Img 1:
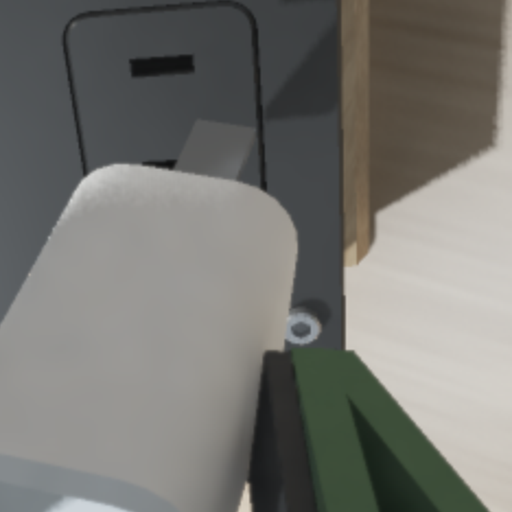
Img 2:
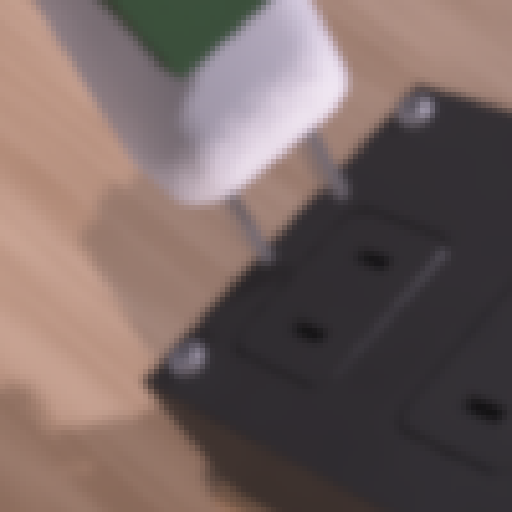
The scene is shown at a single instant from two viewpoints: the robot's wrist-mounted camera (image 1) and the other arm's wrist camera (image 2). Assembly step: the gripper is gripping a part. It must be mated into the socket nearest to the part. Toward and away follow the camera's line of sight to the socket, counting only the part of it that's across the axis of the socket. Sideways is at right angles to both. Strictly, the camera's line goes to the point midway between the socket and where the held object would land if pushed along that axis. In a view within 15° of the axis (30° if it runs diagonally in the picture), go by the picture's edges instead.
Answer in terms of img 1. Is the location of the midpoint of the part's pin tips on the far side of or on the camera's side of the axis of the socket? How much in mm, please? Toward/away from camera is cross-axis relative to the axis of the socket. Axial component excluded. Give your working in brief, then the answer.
Img 1: tip at (221, 179), socket at (167, 118)
Img 2: tip at (295, 218), socket at (339, 294)
Let g be the gap along the axis, d the offset away from img 1's camera, and s the offset to the right in img 1
s ≈ 6.8 mm
In img 1 it looks 5.5 mm out along the axis: 0.46 g + 0.88 d - 0.04 s = 5.5
In img 2 it looks 10.9 mm out along the axis: 0.81 g + 0.09 d + 0.58 s = 10.9
Solving: g = 8.3 mm, d = 2.2 mm
Answer: Far side, 2.2 mm
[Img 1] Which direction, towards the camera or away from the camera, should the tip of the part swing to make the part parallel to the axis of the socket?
Away
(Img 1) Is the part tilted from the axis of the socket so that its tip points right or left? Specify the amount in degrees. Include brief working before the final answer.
Tip at (221, 179)
50 mm back along its center line: (89, 502)
If it were straight, that would be at (193, 500)
The difference has a component of 102.3 px left
At about 12.51 px/mm, that's 102.3 / 12.51 = 8.2 mm
Its back end leans asin(8.2 / 50) = 9° that way, so its tip points right
Answer: Right, 9°
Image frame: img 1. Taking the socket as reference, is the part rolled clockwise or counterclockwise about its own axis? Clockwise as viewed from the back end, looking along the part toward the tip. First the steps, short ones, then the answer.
Across its tip, its midline runs from (193, 175) to (250, 184)
Matched to the socket, that would run from (193, 179) to (250, 180)
So it's rolled about 9° clockwise
Answer: Clockwise
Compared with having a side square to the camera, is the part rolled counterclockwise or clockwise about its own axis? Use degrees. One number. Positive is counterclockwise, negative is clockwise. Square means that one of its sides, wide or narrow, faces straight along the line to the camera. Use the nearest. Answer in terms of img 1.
15
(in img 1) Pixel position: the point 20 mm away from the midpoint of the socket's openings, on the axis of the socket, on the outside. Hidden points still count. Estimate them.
(152, 211)
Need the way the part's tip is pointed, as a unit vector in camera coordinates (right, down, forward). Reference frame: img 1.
[0.28, -0.65, 0.70]
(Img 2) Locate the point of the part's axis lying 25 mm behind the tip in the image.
(218, 83)
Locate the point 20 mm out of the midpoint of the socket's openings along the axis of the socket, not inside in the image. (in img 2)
(260, 185)
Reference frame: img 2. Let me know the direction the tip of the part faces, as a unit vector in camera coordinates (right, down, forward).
[0.25, 0.68, 0.69]
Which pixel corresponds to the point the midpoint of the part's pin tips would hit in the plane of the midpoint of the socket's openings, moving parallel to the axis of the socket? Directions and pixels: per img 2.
(327, 263)
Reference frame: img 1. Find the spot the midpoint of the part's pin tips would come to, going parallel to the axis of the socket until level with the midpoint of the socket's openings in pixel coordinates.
(225, 142)
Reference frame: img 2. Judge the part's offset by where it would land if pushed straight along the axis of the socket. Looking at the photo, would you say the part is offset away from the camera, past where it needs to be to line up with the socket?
Yes
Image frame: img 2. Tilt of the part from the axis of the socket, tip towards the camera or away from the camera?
Away
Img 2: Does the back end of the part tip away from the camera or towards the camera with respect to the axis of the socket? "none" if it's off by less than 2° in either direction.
Towards
